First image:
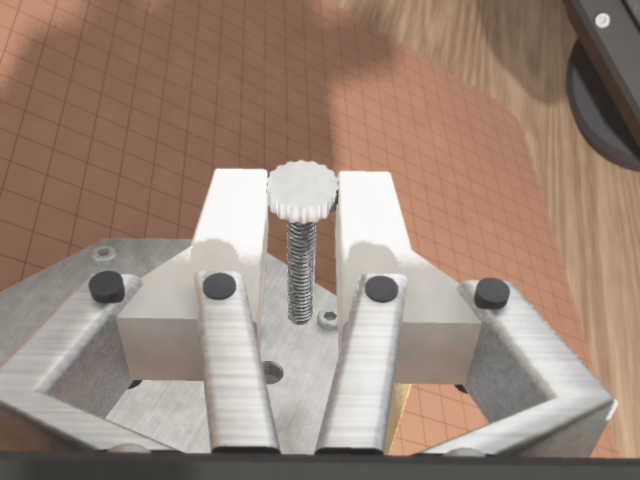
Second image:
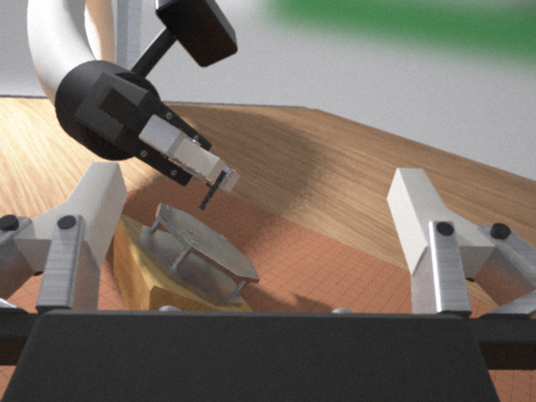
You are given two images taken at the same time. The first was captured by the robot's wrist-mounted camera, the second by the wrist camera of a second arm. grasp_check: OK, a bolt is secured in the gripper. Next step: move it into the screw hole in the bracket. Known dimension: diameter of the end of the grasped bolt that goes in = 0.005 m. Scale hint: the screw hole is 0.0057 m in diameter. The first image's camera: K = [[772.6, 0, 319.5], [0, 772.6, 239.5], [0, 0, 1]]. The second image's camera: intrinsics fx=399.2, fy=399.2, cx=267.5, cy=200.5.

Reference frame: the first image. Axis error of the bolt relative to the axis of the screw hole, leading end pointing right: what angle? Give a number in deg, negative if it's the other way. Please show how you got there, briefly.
Leading end at x=300, y=316
30 mm back along its center line: x=302, y=199
If it were straight, that would be at x=310, y=186
The difference has a component of 7.8 px left
At about 6.0 px/mm, that's 7.8 / 6.0 = 1.3 mm
Its back end leans asin(1.3 / 30) = 2° that way, so its leading end points right
So: 2
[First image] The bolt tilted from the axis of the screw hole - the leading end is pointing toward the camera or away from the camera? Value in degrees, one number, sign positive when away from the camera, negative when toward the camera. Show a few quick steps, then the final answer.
If it were straight, the bolt would be seen about 47° from end-on
It's seen about 40° from end-on
Its back end leans 47 - 40 = 7° toward the camera, so its leading end points away from the camera
So: 7
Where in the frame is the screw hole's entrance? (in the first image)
x=268, y=372
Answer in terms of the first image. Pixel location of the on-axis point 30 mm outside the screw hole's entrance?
x=273, y=259
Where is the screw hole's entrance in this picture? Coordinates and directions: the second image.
x=190, y=232
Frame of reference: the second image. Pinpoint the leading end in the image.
x=200, y=209
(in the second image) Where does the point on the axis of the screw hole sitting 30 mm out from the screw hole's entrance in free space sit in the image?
x=217, y=196
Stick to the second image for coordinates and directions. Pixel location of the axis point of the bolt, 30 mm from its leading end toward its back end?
x=224, y=171
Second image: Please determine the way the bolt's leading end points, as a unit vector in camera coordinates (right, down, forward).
[-0.53, 0.84, -0.07]
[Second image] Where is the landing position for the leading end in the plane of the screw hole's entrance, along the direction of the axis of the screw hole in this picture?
x=185, y=230
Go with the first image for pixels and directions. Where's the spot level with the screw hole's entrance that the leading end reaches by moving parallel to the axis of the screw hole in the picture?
x=295, y=375
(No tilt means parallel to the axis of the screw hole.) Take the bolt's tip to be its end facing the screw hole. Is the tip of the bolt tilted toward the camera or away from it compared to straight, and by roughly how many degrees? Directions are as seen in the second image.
Toward the camera, 6°
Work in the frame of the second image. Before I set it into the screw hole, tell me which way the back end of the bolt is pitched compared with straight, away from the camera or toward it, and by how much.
Away from the camera by 6°
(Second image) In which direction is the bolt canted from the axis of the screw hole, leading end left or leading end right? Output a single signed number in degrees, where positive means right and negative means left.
4
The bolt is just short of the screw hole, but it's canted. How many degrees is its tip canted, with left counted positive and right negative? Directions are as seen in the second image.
-4°
